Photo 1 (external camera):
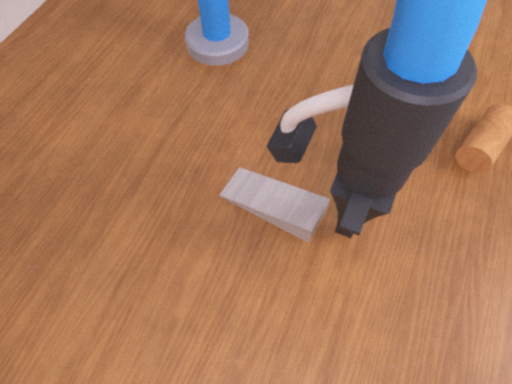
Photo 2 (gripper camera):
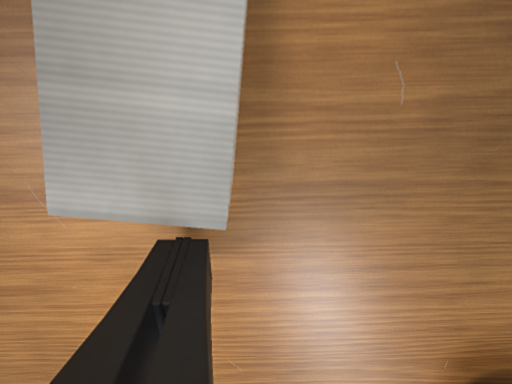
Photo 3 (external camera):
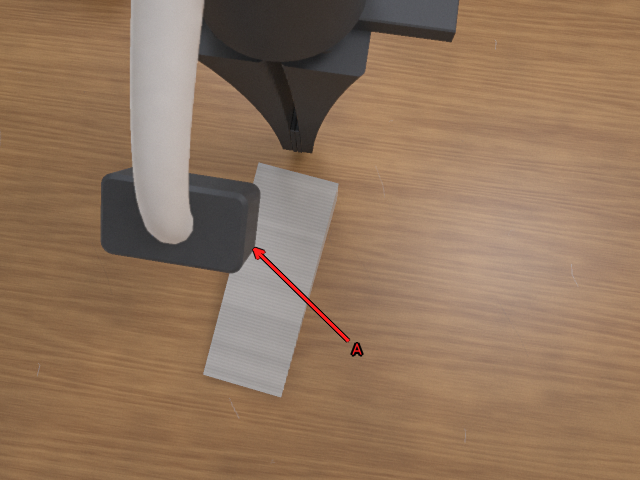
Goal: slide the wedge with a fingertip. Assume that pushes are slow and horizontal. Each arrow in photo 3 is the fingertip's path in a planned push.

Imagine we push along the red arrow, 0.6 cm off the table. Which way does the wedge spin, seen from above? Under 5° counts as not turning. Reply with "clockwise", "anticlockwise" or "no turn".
clockwise
